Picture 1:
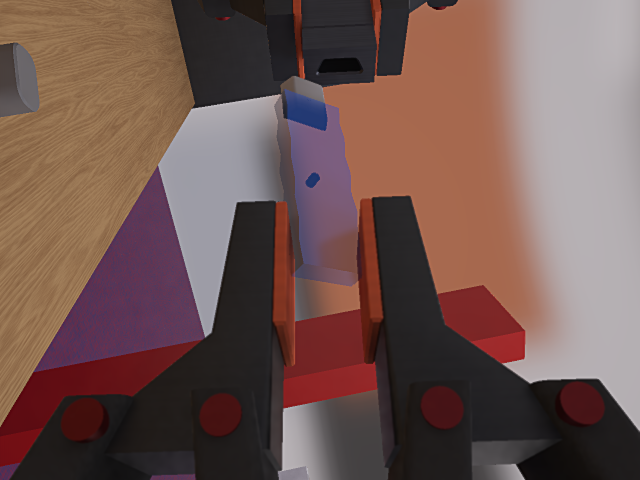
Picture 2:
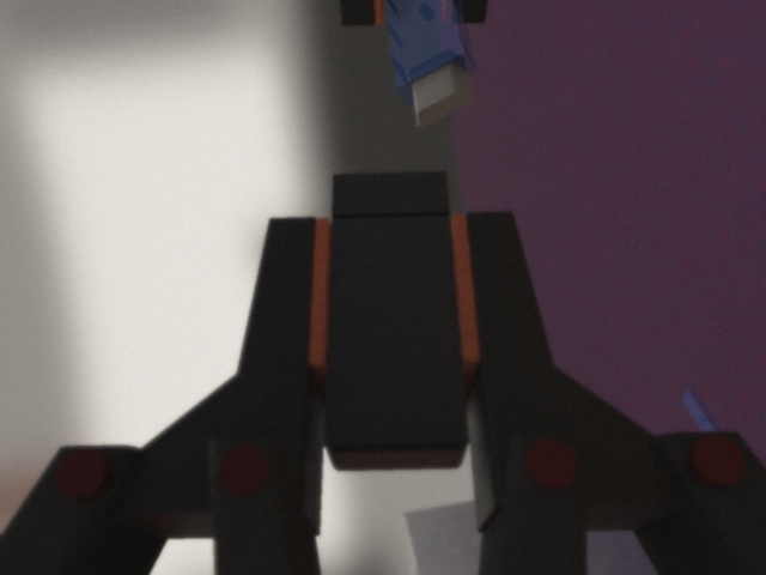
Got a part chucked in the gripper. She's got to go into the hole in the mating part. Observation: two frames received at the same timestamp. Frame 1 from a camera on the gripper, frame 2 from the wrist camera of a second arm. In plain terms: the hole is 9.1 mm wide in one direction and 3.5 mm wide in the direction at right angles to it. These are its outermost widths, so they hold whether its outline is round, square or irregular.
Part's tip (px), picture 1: [304, 86]
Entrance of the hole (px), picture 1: [339, 66]
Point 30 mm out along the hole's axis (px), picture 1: [349, 180]
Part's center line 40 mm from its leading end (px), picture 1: [328, 272]
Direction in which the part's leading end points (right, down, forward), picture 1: [-0.10, -0.84, 0.53]
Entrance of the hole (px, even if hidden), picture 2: [390, 194]
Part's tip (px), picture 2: [440, 109]
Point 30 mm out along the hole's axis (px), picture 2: [386, 46]
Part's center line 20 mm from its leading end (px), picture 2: [424, 14]
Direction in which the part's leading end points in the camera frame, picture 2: [0.08, 0.87, -0.49]
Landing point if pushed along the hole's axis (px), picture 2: [446, 169]
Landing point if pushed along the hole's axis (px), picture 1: [303, 48]
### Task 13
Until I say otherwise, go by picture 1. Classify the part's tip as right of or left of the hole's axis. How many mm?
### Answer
Left, 7.2 mm
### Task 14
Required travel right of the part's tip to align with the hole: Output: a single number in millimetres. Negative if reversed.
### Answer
7.2
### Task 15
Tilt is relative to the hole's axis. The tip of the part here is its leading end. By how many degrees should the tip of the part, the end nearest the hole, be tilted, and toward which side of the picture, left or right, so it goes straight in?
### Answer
4° to the right
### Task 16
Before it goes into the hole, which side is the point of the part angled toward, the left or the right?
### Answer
It's angled toward the left.
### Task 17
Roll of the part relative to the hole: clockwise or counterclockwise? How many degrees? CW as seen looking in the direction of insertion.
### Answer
Clockwise, 31 degrees
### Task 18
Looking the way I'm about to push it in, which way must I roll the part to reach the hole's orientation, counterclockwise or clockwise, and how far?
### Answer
Counterclockwise, 31°.
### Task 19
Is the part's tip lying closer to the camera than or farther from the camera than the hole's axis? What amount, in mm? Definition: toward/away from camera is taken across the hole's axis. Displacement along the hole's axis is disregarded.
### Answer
Closer, 5.0 mm
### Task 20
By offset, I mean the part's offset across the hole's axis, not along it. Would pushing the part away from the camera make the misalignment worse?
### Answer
No
